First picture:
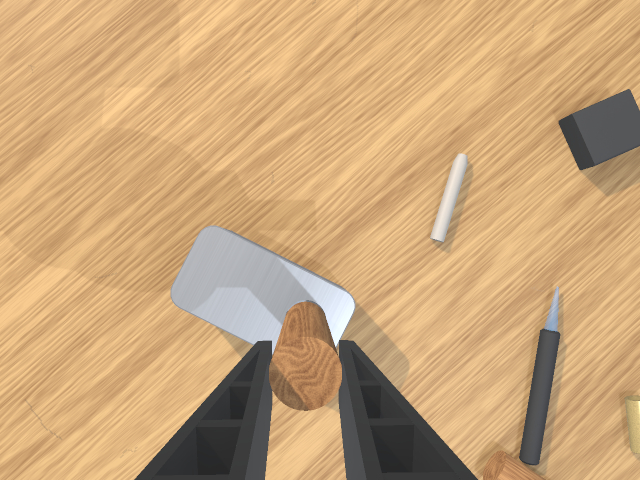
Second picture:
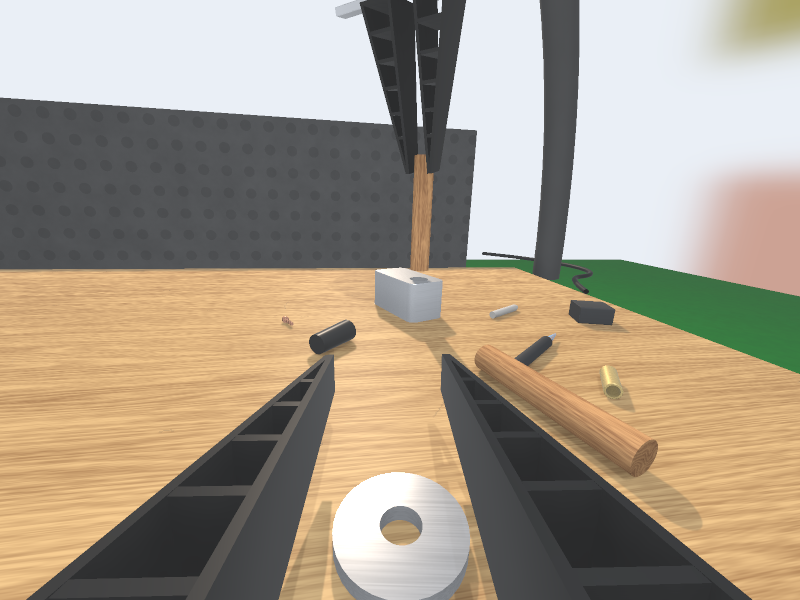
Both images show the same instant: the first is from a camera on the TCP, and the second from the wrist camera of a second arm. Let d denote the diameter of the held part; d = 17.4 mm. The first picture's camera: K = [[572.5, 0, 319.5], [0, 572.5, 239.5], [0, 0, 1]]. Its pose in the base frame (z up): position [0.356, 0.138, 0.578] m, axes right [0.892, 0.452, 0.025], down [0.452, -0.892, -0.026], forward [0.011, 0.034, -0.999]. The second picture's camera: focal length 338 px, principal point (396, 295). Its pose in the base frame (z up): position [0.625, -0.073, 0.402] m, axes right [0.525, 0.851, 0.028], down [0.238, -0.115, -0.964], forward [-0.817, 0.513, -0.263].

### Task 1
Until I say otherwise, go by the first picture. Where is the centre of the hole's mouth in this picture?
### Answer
(305, 320)
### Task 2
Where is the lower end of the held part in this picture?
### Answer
(305, 322)
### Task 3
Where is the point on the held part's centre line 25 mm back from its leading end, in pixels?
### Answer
(305, 330)
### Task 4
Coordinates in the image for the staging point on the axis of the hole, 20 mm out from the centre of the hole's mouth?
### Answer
(305, 326)
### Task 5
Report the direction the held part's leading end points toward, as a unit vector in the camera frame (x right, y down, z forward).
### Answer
[-0.03, 0.03, 1.00]
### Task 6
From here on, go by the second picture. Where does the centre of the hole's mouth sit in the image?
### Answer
(418, 278)
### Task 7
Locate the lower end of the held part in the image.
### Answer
(419, 269)
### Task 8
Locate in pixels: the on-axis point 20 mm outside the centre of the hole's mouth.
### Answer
(419, 258)
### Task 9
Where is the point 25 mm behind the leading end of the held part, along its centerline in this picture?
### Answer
(420, 243)
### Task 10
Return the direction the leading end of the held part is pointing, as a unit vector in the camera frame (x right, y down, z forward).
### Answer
[-0.03, 0.96, 0.26]
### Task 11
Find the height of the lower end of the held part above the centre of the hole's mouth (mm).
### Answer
9.1
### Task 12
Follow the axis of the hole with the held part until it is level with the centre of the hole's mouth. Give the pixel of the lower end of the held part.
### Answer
(418, 278)
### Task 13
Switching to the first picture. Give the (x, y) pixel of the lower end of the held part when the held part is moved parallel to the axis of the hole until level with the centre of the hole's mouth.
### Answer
(305, 320)
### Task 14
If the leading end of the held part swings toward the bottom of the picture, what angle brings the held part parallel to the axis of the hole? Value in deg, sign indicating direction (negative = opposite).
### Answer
0
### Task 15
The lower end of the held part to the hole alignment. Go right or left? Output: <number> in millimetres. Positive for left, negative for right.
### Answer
0.0
